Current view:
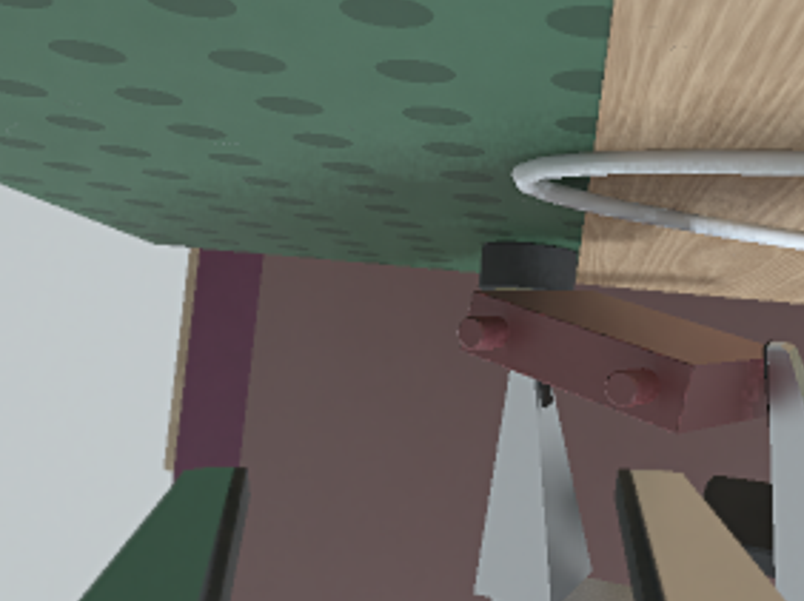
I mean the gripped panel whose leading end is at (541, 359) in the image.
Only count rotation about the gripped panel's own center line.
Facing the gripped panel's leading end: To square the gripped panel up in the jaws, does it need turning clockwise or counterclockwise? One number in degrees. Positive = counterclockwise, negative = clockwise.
14
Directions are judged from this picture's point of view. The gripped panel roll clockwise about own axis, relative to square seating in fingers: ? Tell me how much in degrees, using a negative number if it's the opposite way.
14
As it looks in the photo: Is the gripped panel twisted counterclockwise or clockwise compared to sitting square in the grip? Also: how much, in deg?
14° clockwise
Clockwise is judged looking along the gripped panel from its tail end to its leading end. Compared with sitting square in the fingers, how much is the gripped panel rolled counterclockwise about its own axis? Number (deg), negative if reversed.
14
